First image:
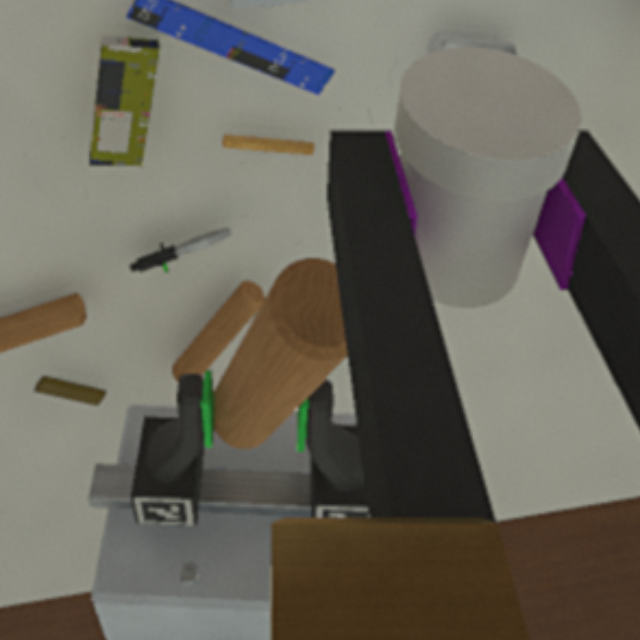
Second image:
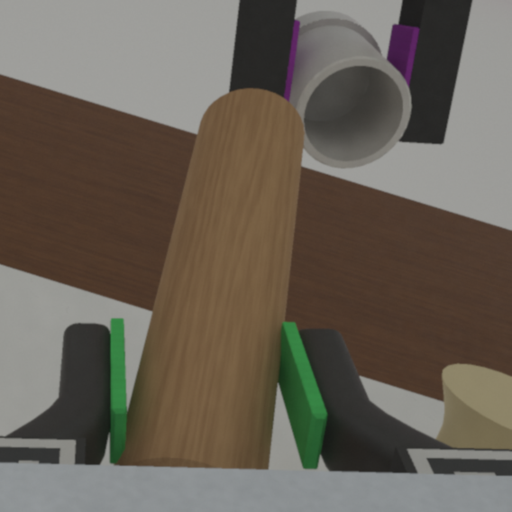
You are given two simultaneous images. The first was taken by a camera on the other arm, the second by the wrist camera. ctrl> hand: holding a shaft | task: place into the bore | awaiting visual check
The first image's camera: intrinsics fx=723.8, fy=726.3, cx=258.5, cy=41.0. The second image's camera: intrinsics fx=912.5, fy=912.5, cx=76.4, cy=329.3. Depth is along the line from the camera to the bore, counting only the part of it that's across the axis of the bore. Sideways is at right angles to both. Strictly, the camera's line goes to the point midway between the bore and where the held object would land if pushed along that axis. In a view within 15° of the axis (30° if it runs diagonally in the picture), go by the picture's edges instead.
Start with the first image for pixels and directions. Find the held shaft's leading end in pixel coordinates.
[321, 303]

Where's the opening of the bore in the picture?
[451, 252]

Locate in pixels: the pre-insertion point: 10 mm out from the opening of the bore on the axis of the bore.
[443, 287]

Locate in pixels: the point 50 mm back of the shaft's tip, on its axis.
[268, 376]

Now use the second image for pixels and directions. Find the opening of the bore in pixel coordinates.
[353, 114]

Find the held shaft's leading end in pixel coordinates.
[251, 129]

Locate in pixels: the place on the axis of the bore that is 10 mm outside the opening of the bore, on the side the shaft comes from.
[365, 130]

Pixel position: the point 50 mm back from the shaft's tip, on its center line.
[218, 314]

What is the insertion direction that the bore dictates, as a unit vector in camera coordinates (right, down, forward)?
[0.03, -0.51, 0.86]

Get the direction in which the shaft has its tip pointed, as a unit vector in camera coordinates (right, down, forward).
[0.23, -0.70, 0.68]

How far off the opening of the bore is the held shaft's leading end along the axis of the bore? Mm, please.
14.4 mm

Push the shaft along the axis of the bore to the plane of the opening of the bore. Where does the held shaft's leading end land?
[242, 106]

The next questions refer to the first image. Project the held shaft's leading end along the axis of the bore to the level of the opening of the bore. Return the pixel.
[325, 253]

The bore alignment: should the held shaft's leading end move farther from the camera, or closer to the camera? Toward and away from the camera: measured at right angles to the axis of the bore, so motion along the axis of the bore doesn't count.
farther

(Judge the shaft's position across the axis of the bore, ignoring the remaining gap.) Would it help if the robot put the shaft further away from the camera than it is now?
Yes

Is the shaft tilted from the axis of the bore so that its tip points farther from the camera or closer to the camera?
closer

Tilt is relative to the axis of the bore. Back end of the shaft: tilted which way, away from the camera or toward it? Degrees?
Away from the camera, 12°

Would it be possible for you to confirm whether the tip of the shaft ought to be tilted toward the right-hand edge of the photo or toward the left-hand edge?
It ought to be tilted toward the left-hand edge.

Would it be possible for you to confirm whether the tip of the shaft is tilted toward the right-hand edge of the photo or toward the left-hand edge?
It is tilted toward the right-hand edge.

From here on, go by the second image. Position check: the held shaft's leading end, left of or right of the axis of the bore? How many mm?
left, 17.3 mm
